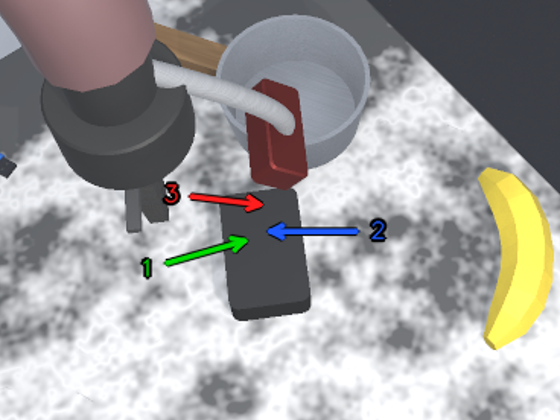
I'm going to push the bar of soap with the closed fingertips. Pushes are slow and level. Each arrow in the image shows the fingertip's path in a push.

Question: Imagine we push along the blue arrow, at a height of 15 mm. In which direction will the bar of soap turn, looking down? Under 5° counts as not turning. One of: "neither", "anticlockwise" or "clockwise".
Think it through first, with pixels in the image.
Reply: The push goes from (356, 231) to (270, 231).
In the image, it goes mostly left.
The center of mass is at (265, 253).
The push's line passes above the center of mass.
Pushing left, above the center of mass, turns it counterclockwise.
Answer: anticlockwise
